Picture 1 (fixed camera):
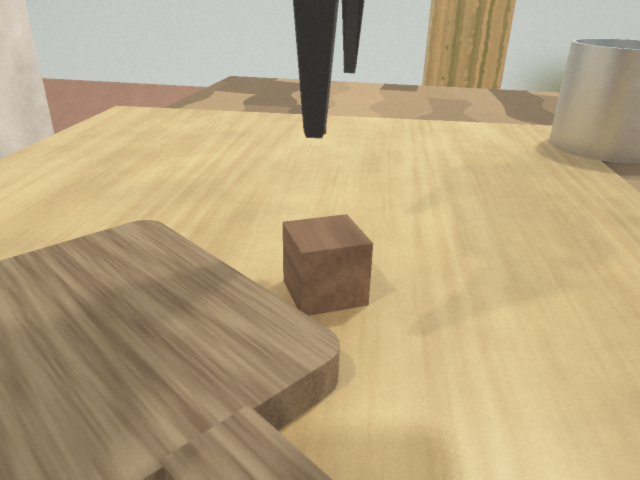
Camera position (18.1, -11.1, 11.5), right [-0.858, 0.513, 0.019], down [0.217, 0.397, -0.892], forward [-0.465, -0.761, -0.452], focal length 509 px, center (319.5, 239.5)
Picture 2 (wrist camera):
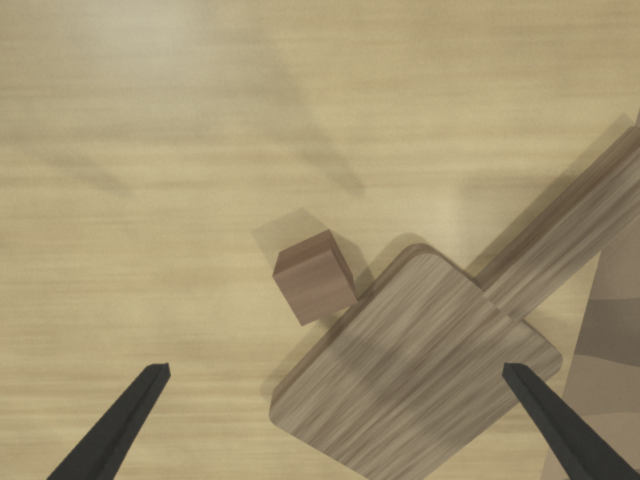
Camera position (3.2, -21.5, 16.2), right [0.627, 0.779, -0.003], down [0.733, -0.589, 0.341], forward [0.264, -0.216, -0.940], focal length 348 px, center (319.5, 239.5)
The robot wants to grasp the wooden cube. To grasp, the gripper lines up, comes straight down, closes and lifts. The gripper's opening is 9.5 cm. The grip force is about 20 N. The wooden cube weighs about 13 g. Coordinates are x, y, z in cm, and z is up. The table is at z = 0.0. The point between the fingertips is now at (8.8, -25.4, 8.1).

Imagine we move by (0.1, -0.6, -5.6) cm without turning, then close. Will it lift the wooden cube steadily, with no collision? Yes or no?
Yes

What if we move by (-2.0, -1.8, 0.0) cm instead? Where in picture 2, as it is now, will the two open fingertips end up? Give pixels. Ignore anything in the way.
(73, 356) and (410, 355)

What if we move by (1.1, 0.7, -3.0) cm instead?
(237, 321) and (493, 321)

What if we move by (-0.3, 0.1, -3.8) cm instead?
(205, 293) and (450, 293)

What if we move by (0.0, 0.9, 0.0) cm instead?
(192, 352) and (532, 351)
